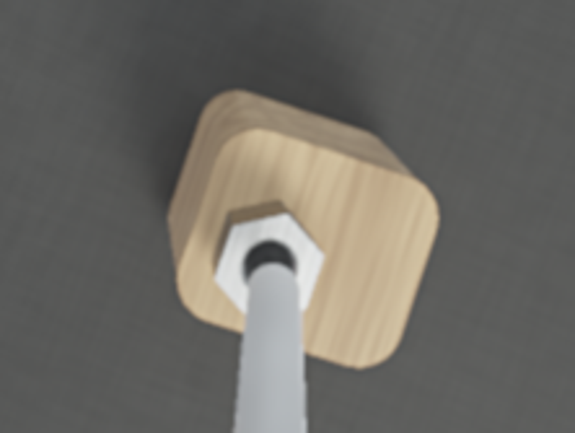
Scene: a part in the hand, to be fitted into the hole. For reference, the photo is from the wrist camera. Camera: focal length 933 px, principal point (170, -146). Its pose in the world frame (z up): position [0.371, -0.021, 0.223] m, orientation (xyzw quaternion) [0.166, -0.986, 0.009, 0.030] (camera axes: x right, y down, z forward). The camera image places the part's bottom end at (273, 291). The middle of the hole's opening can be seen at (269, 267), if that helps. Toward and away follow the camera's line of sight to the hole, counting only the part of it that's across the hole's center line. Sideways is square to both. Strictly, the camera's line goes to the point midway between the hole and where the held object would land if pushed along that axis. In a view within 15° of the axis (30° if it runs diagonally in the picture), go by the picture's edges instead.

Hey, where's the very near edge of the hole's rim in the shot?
(260, 243)

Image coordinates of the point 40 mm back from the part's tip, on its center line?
(270, 416)

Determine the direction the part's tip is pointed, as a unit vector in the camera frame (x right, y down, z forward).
[0.12, 0.01, 0.99]

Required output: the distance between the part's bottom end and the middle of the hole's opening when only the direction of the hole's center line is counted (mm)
9.9 mm

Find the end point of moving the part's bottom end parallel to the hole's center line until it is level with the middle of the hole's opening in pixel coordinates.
(265, 268)

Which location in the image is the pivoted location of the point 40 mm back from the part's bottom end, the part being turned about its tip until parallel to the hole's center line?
(322, 419)

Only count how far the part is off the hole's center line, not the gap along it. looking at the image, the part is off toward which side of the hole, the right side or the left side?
the left side

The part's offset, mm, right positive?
-0.8 mm

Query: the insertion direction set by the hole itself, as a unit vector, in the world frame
[0.00, 0.00, -1.00]

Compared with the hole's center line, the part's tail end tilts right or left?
Left

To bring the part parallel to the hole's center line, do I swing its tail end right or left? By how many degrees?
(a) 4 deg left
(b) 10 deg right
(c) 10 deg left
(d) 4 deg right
b

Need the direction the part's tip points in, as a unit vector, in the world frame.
[-0.18, -0.05, -0.98]

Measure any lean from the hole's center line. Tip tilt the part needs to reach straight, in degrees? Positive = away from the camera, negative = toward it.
-4°

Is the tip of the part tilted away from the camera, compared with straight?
Yes
